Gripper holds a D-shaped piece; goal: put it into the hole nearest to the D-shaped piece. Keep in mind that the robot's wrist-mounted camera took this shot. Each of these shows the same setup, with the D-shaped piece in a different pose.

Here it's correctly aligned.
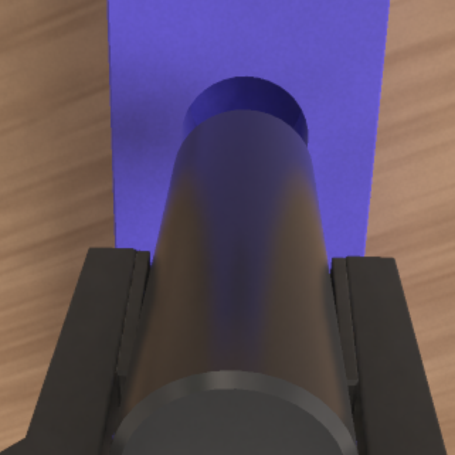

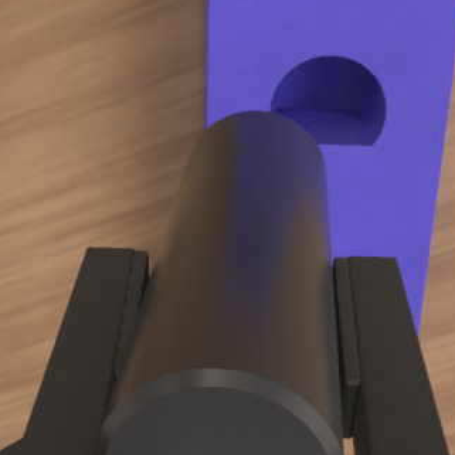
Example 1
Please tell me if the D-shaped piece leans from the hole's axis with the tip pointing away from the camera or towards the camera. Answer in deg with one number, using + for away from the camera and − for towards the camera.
1

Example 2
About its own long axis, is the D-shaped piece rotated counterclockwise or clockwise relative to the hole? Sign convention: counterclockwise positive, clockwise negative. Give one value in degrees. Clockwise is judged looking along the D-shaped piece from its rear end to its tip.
-17

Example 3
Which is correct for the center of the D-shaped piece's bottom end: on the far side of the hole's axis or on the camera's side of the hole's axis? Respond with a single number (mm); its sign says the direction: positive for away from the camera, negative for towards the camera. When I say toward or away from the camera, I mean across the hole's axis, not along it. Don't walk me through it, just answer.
-3.1

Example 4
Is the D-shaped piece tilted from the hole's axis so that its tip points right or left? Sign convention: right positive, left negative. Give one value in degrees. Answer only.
3

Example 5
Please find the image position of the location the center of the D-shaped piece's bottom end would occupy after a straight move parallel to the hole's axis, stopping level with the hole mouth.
(256, 108)

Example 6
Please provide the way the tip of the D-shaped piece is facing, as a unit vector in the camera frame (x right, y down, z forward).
[0.11, -0.43, 0.90]

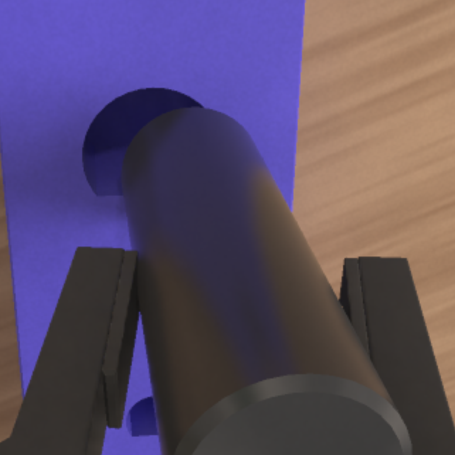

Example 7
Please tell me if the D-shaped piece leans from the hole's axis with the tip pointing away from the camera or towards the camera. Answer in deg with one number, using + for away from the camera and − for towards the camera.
-1

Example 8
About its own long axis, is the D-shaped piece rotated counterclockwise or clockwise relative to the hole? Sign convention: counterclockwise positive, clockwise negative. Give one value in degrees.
15

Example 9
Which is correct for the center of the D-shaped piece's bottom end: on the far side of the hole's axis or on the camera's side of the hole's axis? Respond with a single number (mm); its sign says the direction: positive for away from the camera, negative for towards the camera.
4.2

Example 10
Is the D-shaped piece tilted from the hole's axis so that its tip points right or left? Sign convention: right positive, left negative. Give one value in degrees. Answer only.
0

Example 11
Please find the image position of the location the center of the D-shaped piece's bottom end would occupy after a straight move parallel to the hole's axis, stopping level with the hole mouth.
(190, 169)

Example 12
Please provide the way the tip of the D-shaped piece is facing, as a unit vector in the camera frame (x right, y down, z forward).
[-0.13, -0.45, 0.89]

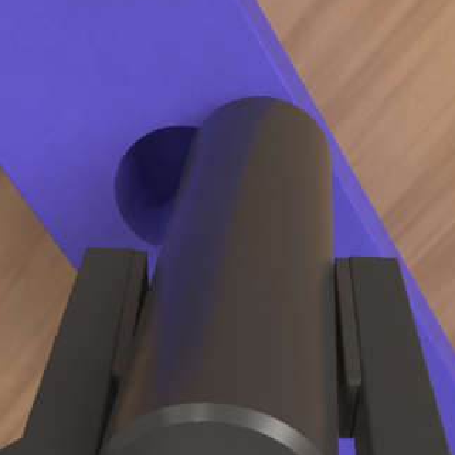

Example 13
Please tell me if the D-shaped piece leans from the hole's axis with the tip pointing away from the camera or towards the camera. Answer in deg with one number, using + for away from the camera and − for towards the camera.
-5

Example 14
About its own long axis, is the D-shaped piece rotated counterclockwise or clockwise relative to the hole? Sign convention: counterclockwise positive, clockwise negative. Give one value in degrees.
-18

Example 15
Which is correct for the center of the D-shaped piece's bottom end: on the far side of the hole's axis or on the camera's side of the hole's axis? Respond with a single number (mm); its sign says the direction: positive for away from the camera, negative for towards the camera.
-7.9

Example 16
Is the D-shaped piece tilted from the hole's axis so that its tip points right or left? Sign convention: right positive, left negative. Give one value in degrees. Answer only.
3

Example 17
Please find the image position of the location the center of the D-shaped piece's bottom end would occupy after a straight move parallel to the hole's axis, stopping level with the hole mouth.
(260, 157)

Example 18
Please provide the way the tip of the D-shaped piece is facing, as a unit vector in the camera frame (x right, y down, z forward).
[0.12, -0.50, 0.86]

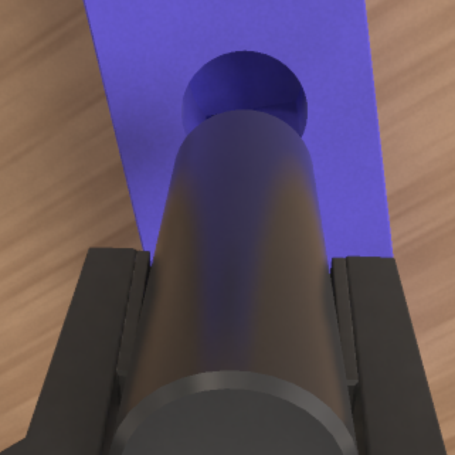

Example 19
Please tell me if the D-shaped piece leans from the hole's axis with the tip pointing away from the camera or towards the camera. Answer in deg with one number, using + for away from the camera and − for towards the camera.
0

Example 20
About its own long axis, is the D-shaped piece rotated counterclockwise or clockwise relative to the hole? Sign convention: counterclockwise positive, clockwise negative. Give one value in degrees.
3

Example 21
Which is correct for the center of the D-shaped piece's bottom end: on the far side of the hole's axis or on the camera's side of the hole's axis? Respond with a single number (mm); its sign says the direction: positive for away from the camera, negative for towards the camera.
4.2

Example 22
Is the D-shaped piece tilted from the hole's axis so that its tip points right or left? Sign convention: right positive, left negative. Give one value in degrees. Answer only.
0

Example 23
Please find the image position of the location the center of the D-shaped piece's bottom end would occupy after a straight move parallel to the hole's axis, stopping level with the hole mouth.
(244, 133)

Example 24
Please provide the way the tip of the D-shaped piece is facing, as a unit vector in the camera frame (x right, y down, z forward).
[0.06, -0.44, 0.90]

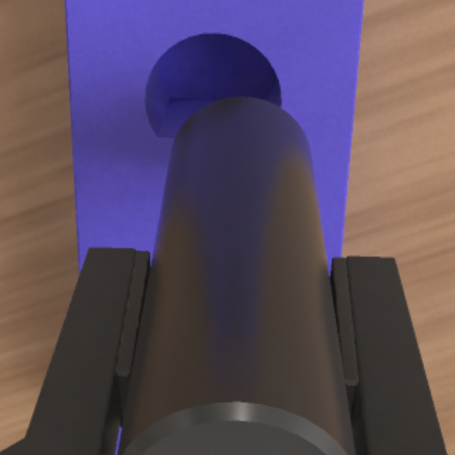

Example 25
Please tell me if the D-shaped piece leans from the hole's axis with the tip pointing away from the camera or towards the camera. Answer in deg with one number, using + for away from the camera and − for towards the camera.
-4

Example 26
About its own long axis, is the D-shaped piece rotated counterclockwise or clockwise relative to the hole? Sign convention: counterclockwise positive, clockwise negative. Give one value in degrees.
0

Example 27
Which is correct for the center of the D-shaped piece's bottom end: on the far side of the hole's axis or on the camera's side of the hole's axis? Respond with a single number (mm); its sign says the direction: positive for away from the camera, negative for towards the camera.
7.4

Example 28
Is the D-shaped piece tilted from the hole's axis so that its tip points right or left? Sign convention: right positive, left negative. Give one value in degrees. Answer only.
-1

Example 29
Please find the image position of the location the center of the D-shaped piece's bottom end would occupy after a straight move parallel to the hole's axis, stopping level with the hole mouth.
(241, 142)

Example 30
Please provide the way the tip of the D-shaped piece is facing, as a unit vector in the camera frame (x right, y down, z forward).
[0.05, -0.50, 0.87]

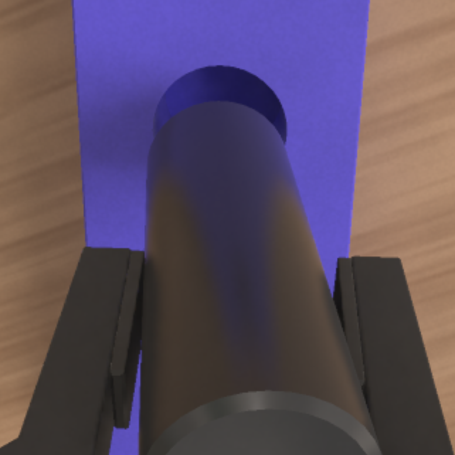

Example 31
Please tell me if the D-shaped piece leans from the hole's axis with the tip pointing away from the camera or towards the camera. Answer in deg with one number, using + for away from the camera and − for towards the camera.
-2

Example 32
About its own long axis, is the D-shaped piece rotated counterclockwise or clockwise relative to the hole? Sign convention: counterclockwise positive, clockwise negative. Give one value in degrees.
0

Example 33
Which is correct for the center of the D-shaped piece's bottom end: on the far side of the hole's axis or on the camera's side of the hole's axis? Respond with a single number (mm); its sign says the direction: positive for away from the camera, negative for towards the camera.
2.7

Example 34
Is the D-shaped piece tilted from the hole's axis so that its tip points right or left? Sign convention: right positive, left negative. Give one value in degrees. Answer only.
-6

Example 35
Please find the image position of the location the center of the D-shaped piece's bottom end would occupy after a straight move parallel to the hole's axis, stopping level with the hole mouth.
(219, 145)

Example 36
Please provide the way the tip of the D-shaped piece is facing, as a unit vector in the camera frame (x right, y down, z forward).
[-0.03, -0.48, 0.88]

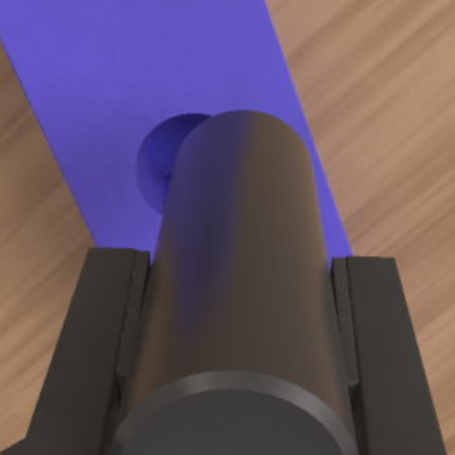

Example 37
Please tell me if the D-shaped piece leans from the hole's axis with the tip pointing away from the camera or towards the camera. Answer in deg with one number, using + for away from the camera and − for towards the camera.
-2

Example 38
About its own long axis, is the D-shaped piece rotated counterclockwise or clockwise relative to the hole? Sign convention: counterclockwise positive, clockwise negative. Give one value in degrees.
-18

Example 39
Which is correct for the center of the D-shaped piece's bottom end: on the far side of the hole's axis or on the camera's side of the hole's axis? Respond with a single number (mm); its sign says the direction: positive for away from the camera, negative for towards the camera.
-9.1

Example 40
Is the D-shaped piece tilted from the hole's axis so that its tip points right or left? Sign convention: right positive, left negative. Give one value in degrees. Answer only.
4

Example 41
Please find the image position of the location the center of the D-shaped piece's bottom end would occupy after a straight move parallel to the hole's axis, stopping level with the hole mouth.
(235, 126)

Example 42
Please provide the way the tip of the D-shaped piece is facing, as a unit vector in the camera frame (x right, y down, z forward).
[0.06, -0.44, 0.90]
